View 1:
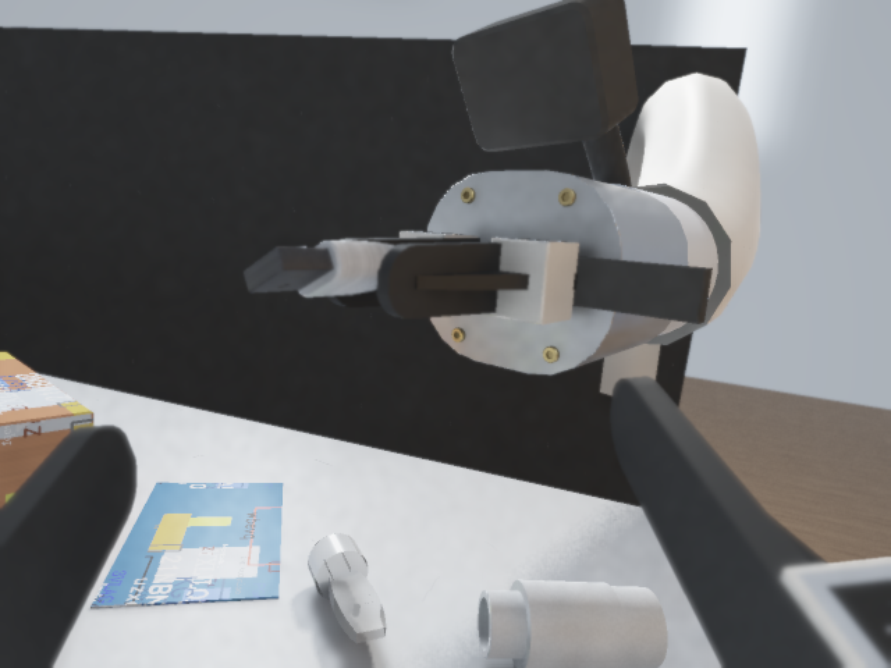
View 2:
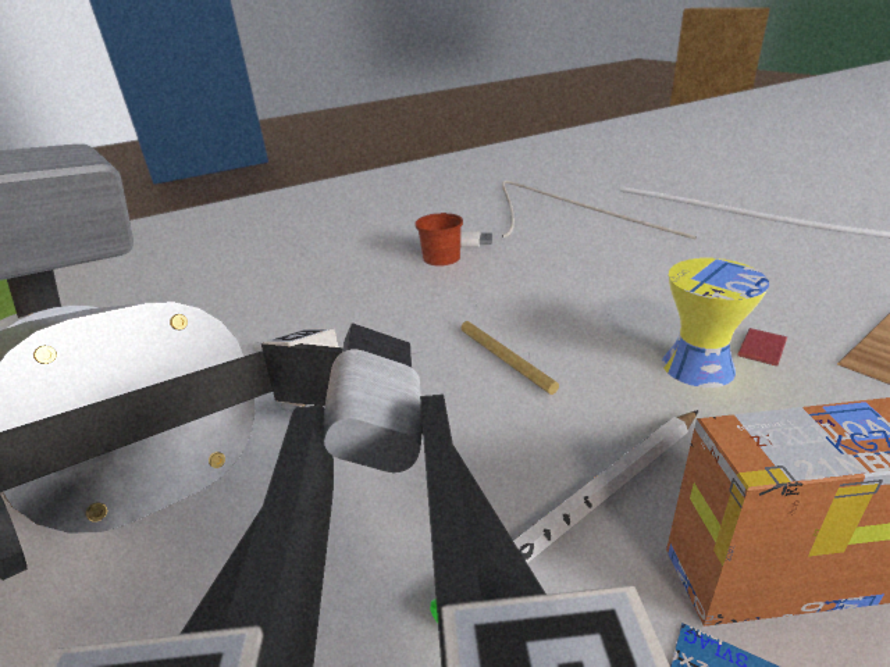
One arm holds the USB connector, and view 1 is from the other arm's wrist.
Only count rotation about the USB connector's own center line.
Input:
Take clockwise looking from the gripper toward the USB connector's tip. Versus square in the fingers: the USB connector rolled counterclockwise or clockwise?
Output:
Clockwise

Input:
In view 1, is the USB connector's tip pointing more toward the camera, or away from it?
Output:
Toward

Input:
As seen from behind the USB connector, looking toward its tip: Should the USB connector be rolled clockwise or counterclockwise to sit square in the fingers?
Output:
Counterclockwise
